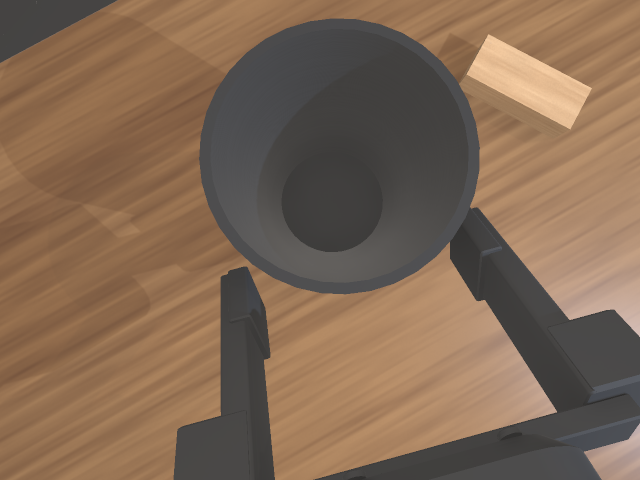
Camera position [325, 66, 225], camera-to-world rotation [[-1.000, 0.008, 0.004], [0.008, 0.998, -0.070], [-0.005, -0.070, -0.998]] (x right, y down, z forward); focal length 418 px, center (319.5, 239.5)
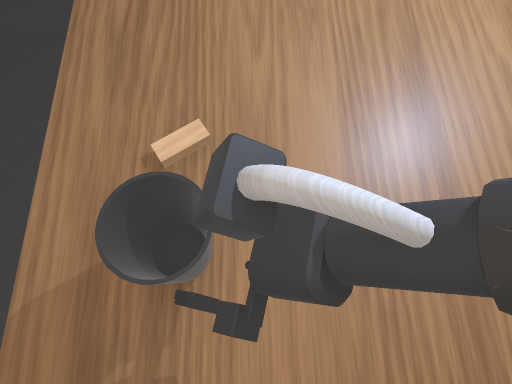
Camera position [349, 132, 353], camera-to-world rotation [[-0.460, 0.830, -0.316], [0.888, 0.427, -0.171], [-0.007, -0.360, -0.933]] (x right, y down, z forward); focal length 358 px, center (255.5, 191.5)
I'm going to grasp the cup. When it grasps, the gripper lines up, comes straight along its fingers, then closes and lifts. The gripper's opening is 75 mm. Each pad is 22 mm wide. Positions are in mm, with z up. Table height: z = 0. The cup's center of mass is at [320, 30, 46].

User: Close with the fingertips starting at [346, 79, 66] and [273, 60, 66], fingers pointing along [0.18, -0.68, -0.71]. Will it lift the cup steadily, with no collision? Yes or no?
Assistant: No
